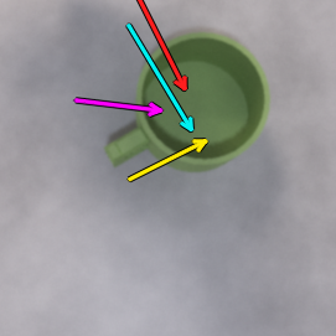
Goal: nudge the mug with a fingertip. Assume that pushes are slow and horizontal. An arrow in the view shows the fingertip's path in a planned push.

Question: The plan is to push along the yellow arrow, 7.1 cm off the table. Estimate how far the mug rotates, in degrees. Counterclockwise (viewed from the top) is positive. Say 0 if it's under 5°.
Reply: 23
